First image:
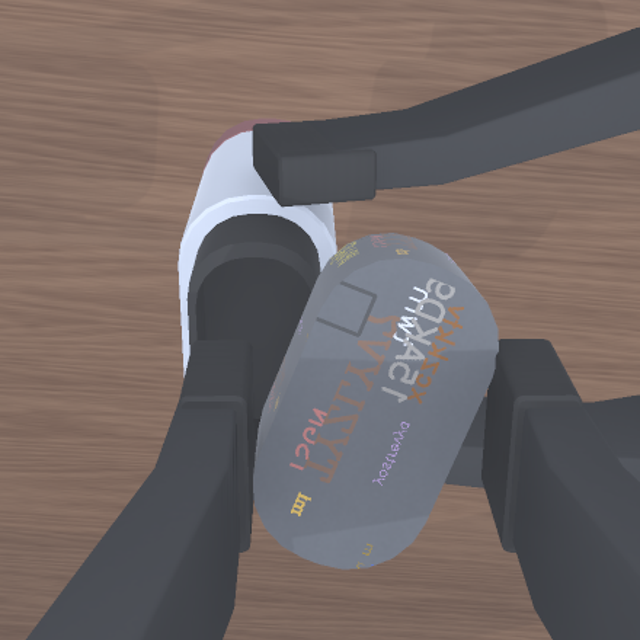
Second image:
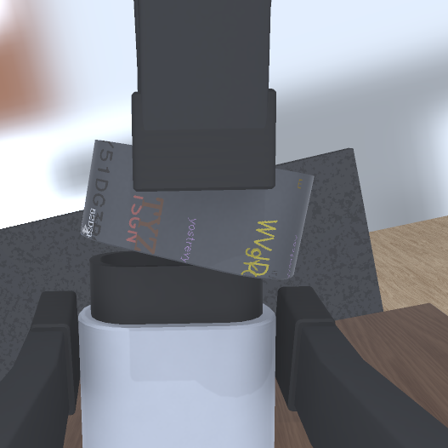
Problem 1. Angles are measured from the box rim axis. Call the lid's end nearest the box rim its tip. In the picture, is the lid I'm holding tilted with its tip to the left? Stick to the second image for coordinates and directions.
Yes
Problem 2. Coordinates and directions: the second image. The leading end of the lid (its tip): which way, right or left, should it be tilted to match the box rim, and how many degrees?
Right, 11°
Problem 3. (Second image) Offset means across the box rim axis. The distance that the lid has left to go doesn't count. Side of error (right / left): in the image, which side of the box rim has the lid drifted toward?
Right
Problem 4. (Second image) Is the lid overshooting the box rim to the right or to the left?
right
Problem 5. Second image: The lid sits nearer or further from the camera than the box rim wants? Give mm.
Nearer, 17.3 mm.
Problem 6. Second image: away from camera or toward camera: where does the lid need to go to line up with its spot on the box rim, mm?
away from camera, 17.3 mm
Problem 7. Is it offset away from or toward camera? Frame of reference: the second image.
Toward
